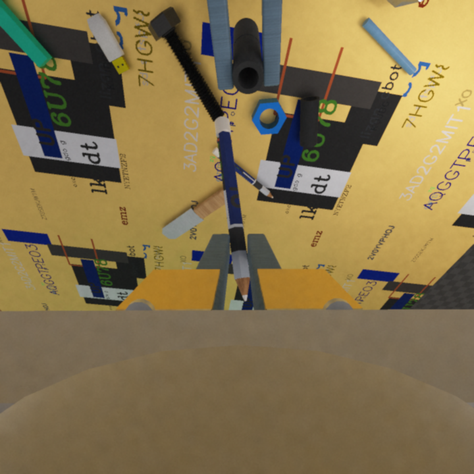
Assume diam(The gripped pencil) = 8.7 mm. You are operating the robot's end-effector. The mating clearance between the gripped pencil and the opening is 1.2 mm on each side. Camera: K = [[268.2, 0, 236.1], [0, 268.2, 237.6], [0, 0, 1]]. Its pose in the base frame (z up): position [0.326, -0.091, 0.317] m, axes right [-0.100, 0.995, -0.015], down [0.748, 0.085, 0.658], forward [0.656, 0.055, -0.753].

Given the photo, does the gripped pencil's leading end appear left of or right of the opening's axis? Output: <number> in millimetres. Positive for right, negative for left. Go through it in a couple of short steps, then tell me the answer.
Leading end at [221, 120], opening at [248, 78]
Gap along the axis ≈ 7.6 mm
Pushed straight in, it lands at [222, 113]
Its miss has a component of 25.8 px left
Scale that way ≈ 1.77 px/mm
Offset = 25.8 / 1.77 = 14.6 mm
Final answer: -14.6

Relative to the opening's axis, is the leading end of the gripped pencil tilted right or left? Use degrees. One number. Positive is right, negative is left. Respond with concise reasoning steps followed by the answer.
Leading end at [221, 120]
50 mm back along its center line: [232, 199]
If it were straight, that would be at [218, 181]
The difference has a component of 12.8 px right
At about 2.0 px/mm, that's 12.8 / 2.0 = 6.4 mm
Its back end leans asin(6.4 / 50) = 7° that way, so its leading end points left
Final answer: -7

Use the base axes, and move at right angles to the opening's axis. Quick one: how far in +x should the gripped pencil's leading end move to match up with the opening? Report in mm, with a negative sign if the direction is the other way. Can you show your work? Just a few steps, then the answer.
Move right ≈ 14.6 mm, along [-0.09, 1.00, -0.02]
Move away from the camera ≈ -19.7 mm, along [0.96, 0.08, -0.25]
x: 14.6 × -0.09 + -19.7 × 0.96 = -20.2 mm
Final answer: -20.2

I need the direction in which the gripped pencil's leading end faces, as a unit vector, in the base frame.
[-0.53, -0.19, -0.83]

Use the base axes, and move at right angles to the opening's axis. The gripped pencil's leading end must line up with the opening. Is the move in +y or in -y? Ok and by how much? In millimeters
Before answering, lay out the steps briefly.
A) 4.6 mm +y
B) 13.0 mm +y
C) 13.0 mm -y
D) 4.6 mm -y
Move right ≈ 14.6 mm, along [-0.09, 1.00, -0.02]
Move away from the camera ≈ -19.7 mm, along [0.96, 0.08, -0.25]
y: 14.6 × 1.0 + -19.7 × 0.08 = 13.0 mm
Final answer: B

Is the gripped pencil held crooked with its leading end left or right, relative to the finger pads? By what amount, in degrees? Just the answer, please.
left, 7°

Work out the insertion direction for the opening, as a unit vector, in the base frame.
[-0.25, -0.04, -0.97]

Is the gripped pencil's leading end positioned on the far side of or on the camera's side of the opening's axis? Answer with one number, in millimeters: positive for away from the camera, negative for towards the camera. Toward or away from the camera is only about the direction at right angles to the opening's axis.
19.7

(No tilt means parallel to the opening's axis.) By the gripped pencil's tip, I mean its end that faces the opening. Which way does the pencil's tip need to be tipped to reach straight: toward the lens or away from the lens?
Away from the lens, by 19°.

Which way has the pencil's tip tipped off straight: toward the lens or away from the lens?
Toward the lens, by 19°.
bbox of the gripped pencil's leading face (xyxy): [216, 116, 227, 124]
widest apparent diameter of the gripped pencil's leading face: 11 px
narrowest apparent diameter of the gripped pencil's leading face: 8 px
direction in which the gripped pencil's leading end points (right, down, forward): [-0.12, -0.96, 0.27]
